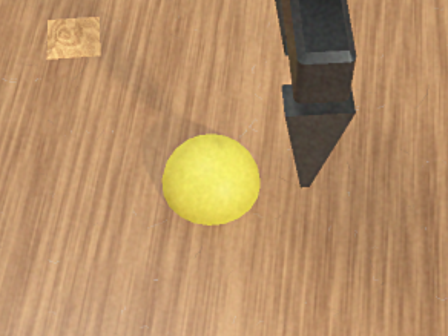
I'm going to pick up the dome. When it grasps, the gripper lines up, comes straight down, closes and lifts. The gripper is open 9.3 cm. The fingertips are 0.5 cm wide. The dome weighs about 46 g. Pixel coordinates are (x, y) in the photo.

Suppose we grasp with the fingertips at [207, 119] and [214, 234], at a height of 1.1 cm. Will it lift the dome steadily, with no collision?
Yes
